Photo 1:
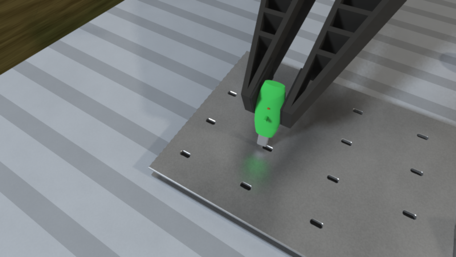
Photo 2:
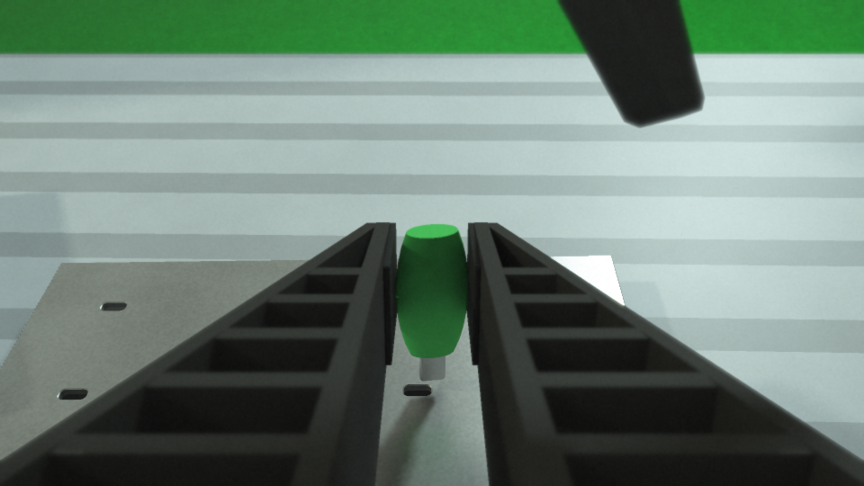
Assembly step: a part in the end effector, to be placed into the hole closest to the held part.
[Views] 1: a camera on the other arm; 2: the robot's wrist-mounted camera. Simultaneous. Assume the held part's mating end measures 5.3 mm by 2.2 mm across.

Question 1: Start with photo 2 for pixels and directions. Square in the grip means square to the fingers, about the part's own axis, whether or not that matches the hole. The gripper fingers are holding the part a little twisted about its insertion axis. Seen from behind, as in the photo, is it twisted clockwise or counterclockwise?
Counterclockwise
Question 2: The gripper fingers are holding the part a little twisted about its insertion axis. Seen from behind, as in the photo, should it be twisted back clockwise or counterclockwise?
Clockwise
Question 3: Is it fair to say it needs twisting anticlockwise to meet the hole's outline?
No
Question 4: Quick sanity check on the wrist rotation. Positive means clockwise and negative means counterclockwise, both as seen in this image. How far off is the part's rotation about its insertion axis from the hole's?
-6°
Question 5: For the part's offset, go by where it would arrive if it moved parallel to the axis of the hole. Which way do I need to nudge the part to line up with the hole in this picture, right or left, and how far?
Left, 3.1 mm
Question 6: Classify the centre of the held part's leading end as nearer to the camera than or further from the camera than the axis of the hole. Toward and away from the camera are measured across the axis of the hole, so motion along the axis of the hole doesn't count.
further
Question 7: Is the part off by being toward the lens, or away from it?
Away from the lens, 1.0 mm.
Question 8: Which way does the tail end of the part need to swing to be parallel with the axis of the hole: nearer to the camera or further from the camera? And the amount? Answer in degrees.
4 deg further
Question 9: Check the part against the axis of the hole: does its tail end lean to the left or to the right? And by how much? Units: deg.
1 deg right
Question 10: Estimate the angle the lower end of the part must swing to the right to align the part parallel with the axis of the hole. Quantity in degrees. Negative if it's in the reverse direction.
1
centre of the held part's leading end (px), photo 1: [262, 144]
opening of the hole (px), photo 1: [267, 148]
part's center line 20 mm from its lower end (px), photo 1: [267, 117]
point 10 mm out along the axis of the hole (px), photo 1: [270, 137]
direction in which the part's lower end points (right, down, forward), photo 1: [-0.03, 0.66, 0.75]
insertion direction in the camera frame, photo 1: [-0.01, 0.61, 0.80]
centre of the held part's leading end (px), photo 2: [432, 376]
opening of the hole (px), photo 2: [417, 390]
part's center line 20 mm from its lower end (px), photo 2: [432, 312]
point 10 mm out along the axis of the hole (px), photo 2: [415, 358]
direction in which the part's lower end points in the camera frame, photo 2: [0.00, 0.71, 0.70]
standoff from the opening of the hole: 3.1 mm
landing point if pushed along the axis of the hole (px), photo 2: [432, 385]
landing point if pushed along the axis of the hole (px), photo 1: [261, 147]
